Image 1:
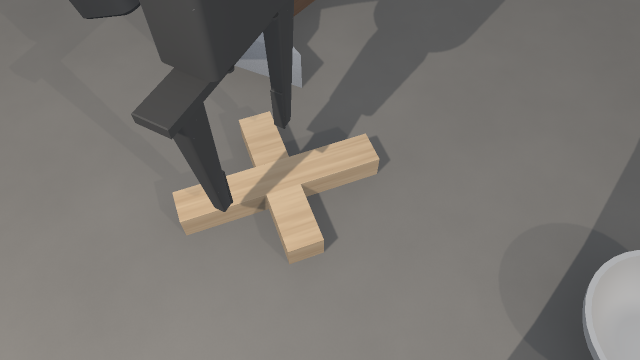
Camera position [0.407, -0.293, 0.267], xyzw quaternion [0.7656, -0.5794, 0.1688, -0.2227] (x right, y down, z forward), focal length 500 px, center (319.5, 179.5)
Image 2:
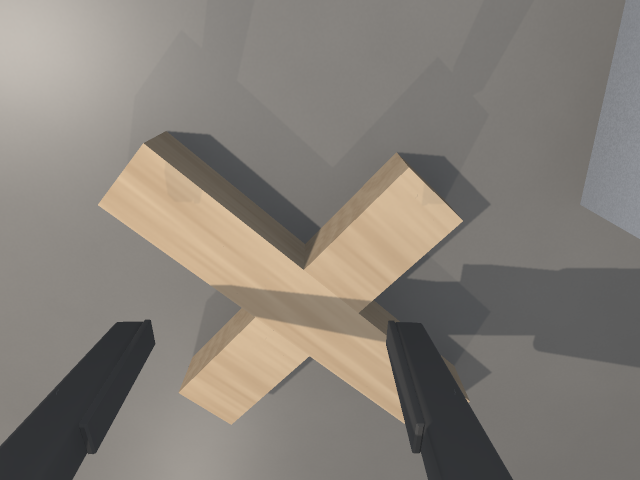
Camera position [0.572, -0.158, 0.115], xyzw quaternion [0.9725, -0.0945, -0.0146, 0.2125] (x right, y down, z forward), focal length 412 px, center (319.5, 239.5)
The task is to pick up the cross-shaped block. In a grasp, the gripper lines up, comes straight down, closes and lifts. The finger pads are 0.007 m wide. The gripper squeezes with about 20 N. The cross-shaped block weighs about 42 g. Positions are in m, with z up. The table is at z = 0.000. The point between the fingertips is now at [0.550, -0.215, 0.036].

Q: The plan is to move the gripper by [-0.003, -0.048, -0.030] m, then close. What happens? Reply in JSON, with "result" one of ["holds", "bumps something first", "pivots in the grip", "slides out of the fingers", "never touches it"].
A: {"result": "bumps something first"}

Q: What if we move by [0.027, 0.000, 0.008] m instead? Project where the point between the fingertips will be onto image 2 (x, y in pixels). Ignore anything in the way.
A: [390, 334]

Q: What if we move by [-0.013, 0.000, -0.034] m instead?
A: [240, 271]
